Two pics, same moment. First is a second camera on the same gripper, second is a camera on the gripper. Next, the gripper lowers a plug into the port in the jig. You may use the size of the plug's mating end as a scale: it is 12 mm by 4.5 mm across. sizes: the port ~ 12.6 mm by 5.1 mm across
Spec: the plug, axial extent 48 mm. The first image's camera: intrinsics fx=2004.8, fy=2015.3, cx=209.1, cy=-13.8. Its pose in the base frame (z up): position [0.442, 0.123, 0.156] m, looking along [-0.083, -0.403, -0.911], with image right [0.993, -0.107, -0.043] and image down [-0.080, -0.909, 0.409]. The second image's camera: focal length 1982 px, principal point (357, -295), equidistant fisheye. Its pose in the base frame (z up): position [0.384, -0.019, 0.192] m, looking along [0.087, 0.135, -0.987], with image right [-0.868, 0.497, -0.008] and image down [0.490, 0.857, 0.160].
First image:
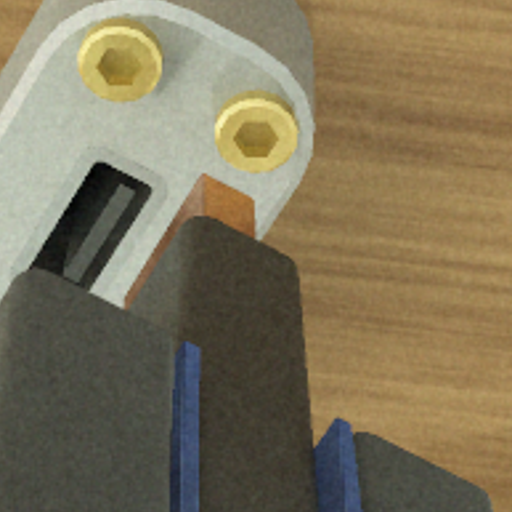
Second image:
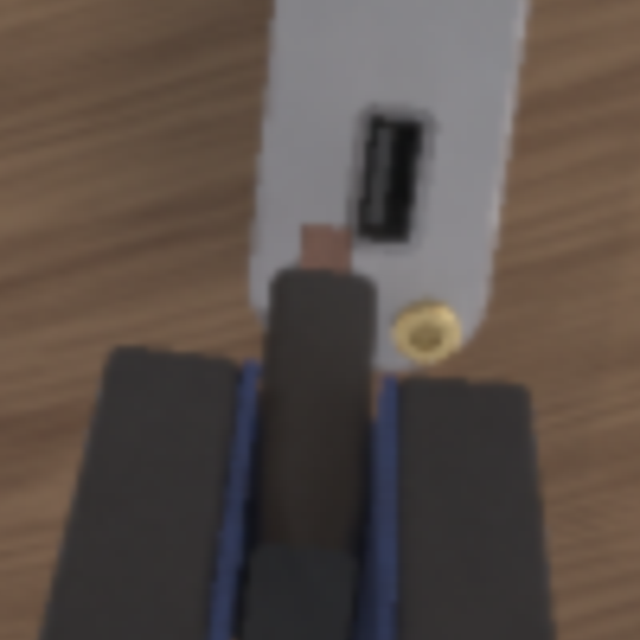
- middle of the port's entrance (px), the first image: (87, 234)
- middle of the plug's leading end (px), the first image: (188, 249)
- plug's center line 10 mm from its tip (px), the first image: (187, 317)
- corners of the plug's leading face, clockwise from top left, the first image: (202, 170), (256, 198), (175, 325), (122, 299)
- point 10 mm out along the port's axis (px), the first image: (74, 305)
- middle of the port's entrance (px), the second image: (389, 181)
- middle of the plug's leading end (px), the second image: (321, 281)
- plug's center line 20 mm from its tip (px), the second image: (312, 405)
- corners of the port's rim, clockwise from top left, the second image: (369, 115), (425, 120), (409, 245), (355, 239)
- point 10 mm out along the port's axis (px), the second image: (390, 225)
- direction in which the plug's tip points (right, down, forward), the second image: [0.02, -0.24, 0.97]
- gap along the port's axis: 0.77 cm
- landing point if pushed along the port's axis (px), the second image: (323, 245)
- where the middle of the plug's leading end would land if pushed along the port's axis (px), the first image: (193, 196)
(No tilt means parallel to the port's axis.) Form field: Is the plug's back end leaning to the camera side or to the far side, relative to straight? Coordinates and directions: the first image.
The back end leans 4° to the camera side.
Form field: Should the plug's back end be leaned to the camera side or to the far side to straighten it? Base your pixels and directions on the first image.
The back end should be leaned 4° to the far side.
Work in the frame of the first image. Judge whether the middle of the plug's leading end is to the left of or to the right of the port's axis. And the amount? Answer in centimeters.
0.77 cm right
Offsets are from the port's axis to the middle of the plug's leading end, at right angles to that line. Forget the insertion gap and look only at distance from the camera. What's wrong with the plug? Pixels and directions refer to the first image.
Too close to the camera.
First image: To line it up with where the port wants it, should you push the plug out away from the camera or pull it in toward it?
Push out
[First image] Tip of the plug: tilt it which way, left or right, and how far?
2° to the right
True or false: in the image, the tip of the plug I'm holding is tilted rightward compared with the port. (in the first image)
False
